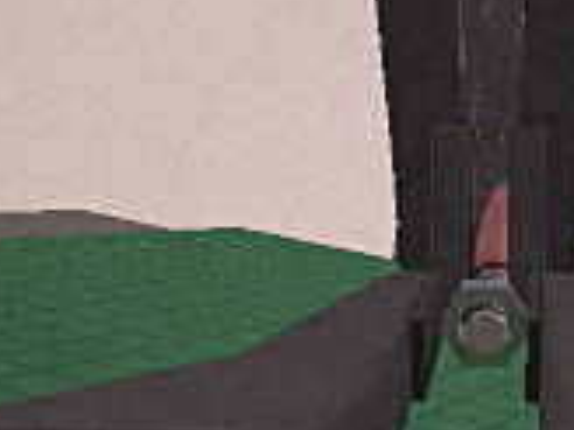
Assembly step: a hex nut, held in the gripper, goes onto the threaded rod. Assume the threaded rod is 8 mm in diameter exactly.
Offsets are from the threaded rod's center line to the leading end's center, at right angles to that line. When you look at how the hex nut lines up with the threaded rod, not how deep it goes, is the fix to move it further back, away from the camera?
Yes
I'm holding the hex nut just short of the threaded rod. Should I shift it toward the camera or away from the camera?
I should shift it away from the camera.
